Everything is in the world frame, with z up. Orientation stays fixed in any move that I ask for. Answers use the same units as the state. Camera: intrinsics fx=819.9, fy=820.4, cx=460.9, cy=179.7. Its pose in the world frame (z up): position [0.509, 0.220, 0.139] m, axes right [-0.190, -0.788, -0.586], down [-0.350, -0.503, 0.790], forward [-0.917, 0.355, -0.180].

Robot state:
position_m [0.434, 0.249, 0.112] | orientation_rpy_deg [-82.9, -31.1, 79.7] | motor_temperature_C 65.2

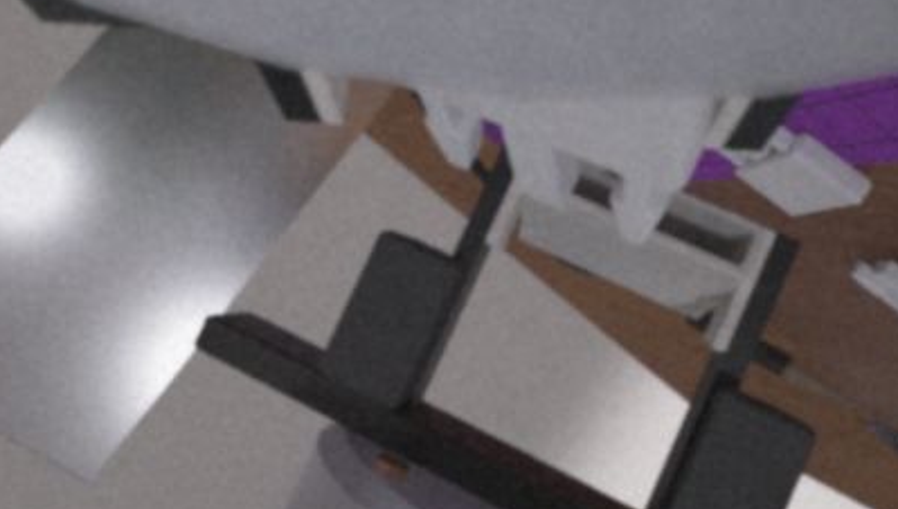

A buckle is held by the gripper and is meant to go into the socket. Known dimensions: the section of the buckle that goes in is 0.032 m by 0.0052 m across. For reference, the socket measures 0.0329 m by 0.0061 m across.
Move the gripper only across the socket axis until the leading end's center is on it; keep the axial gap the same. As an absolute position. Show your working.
Now at [0.434, 0.249, 0.112]
Move by [-0.002, -0.011, -0.009]
x: 0.434 - 0.002 = 0.432
y: 0.249 - 0.011 = 0.238
z: 0.112 - 0.009 = 0.103
So: [0.432, 0.238, 0.103]
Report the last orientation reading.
[-82.9, -31.1, 79.7]
